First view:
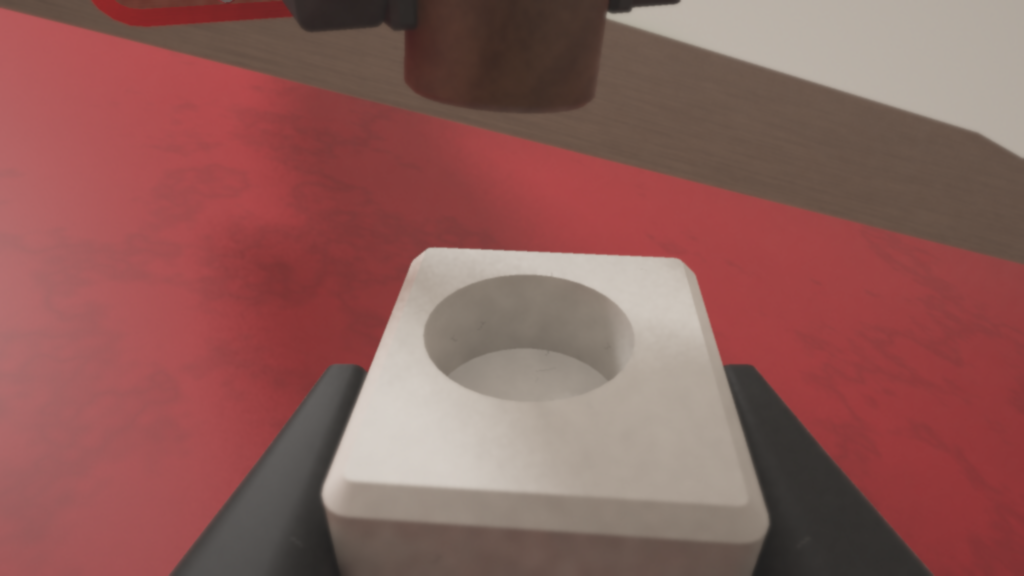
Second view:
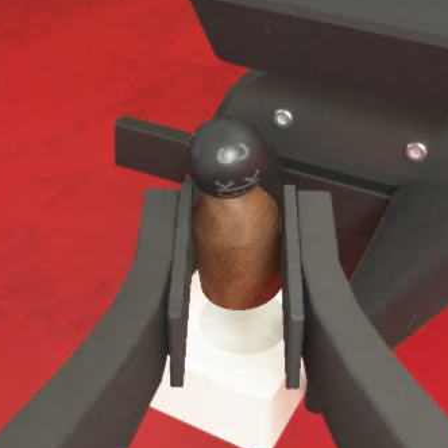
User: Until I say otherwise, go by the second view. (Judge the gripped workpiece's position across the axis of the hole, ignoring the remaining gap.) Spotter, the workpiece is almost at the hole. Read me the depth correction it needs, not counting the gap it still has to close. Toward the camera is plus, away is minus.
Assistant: -7.5 mm

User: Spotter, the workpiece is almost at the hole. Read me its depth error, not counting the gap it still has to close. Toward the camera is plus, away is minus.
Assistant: +7.5 mm

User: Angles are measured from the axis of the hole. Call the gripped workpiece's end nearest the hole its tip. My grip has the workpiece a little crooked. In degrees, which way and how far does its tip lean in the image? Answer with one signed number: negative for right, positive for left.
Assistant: -5.9°

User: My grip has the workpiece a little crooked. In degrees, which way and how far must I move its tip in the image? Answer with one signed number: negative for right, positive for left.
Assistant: 5.9°

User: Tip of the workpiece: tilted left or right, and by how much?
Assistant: Right by 5.9°

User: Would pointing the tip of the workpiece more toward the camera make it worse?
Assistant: No

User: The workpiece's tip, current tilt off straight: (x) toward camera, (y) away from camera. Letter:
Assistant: y
